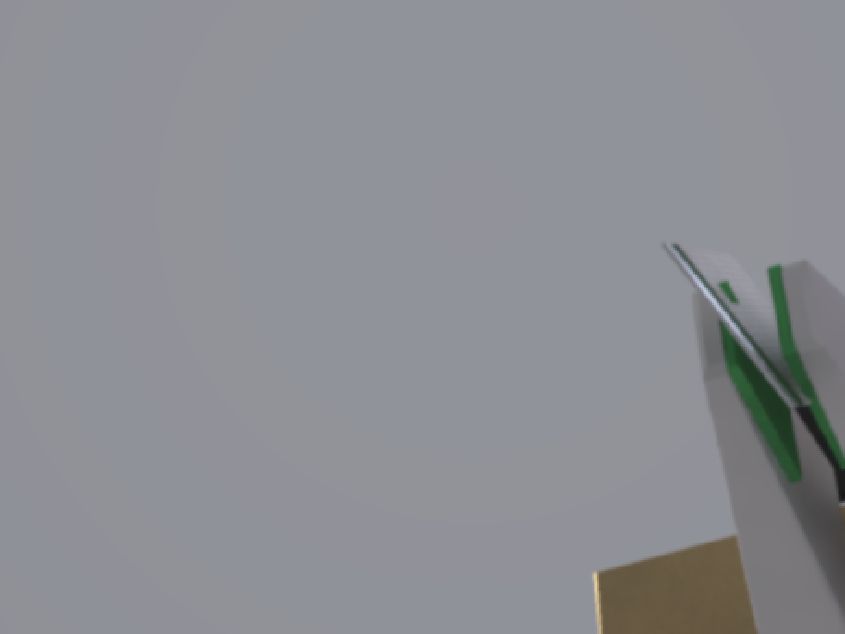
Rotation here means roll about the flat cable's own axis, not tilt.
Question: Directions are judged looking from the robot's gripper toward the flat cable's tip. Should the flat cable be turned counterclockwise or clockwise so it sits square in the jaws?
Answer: counterclockwise

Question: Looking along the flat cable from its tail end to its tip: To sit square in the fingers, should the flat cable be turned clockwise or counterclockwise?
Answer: counterclockwise

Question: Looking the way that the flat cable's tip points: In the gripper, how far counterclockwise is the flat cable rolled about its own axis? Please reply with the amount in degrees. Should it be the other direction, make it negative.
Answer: -22

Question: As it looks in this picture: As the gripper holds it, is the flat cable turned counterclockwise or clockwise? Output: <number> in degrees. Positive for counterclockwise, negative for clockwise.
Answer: 22
